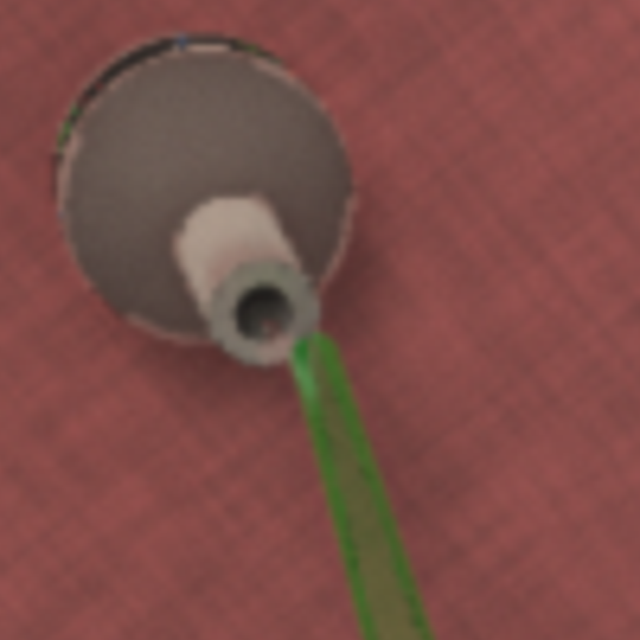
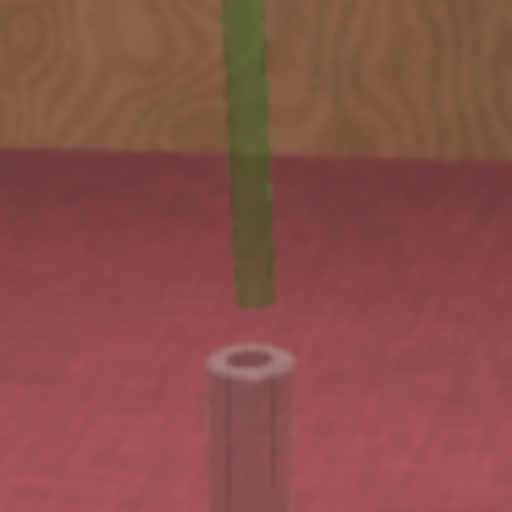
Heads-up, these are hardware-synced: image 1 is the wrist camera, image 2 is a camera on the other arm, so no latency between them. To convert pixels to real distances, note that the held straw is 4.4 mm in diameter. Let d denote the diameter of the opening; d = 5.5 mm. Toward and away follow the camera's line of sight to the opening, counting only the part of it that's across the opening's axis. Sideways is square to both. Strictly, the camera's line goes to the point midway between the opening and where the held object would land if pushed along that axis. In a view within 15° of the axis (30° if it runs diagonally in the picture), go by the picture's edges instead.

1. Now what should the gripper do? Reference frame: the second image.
Swing the held straw's rear end 2 degrees to the right and 2 degrees toward the viewer, pivoting on its tip. Shift the held straw 1 mm to the left and 4 mm away from the viewer. Then slide it straight in.
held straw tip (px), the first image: (315, 357)
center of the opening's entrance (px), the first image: (263, 313)
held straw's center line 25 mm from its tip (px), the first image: (338, 436)
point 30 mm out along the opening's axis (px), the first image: (305, 397)
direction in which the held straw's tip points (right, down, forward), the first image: [0.08, -0.24, 0.97]
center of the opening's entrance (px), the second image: (249, 359)
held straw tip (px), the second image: (254, 303)
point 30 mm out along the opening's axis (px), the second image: (250, 88)
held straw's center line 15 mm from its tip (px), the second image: (249, 163)
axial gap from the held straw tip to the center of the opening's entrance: 8 mm
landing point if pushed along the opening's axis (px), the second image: (254, 373)
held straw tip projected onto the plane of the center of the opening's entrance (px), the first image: (303, 336)
